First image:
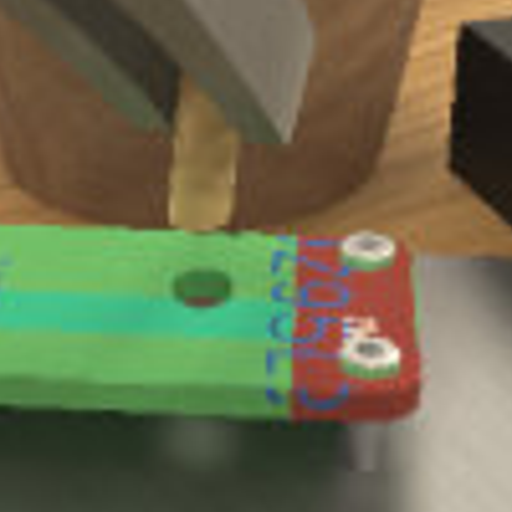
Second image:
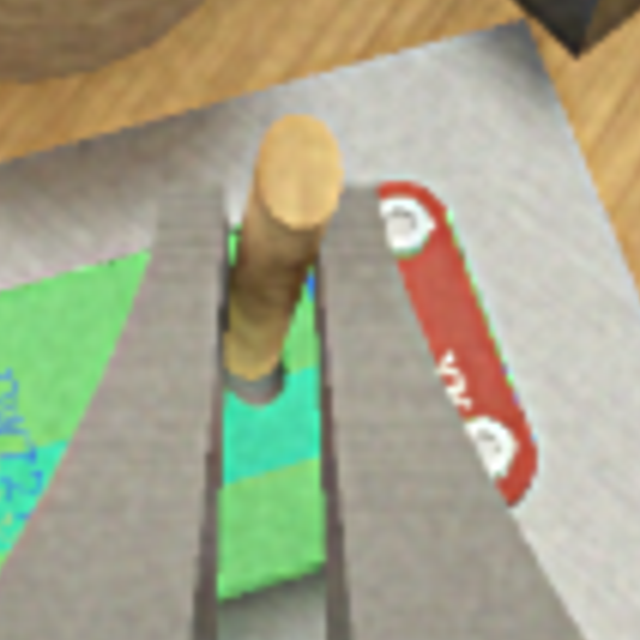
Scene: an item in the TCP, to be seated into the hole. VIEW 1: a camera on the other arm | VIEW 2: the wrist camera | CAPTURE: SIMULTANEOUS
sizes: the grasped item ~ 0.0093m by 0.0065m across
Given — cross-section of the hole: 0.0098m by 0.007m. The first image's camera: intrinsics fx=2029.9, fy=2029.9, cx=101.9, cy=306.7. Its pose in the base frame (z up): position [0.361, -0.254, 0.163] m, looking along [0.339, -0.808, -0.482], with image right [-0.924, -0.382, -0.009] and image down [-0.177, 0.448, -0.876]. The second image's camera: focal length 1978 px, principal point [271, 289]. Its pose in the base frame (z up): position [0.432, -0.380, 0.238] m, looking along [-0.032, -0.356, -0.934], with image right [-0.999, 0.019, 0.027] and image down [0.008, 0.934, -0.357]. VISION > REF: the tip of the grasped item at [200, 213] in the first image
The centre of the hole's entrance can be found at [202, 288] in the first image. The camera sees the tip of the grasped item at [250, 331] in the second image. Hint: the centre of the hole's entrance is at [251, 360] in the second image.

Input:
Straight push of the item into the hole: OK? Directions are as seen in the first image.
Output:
No. Tilt the item's top 4° to the left and 3° away from the viewer, pivoting on its tip. Roll it 18° anticlockwise, as seen from its top. Then push it straight in.
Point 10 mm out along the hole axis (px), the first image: [204, 207]
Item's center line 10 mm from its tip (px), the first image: [207, 132]
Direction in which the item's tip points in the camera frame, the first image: [-0.06, 0.85, 0.53]
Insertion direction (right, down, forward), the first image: [0.01, 0.88, 0.48]
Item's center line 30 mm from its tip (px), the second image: [286, 213]
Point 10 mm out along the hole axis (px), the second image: [253, 326]
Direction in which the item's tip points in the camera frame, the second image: [-0.11, 0.33, 0.94]
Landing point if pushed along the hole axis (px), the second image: [248, 364]
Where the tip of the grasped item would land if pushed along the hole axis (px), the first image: [199, 289]
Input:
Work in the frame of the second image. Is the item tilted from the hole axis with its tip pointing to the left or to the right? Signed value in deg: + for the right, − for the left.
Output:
-5
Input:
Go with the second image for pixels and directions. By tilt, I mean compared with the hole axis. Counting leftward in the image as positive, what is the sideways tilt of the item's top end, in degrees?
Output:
-5°
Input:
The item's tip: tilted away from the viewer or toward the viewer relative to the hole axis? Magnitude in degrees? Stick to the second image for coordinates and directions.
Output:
Away, 1°
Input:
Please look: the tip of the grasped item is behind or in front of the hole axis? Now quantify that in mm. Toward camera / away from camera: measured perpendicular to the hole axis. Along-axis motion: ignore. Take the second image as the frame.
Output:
In front, 0.4 mm
